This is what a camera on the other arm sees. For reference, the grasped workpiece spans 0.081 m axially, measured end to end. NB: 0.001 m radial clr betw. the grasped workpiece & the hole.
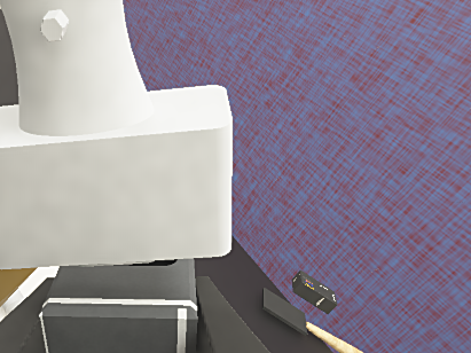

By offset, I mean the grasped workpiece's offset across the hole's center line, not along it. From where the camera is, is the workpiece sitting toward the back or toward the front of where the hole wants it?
front
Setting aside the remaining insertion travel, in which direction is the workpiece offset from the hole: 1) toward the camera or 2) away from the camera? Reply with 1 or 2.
1
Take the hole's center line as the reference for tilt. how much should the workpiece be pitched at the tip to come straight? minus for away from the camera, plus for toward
+9°
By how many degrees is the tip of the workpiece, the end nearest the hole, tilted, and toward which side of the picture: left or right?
6° to the right
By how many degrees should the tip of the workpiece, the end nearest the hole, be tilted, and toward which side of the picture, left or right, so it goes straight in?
6° to the left
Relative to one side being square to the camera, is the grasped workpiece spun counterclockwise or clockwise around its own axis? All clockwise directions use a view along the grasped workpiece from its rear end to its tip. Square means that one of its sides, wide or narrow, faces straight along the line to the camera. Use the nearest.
Clockwise
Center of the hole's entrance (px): [133, 257]
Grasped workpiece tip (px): [115, 258]
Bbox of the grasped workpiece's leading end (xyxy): [74, 249, 157, 267]
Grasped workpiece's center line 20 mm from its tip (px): [98, 173]
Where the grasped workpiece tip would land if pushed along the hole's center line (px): [117, 287]
